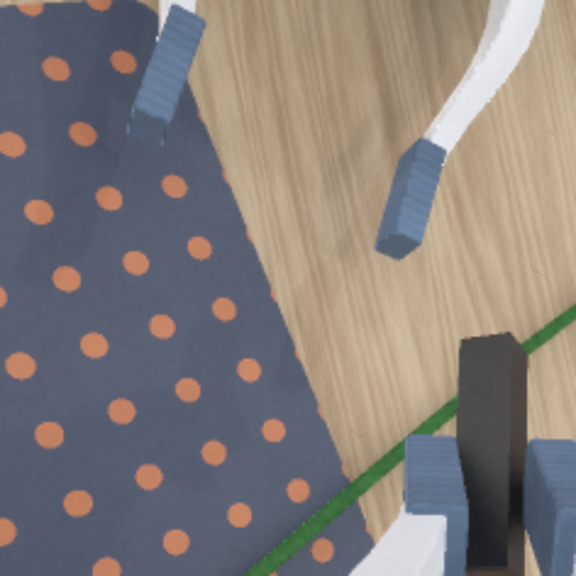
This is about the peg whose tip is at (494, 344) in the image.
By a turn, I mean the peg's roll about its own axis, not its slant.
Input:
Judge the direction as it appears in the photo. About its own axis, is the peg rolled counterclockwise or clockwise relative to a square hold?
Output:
Counterclockwise
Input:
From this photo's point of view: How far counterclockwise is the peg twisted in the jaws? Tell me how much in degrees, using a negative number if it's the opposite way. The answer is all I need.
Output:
26
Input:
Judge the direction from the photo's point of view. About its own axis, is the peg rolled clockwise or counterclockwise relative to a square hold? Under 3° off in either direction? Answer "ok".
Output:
Counterclockwise
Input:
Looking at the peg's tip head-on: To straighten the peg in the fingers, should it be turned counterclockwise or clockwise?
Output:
Counterclockwise
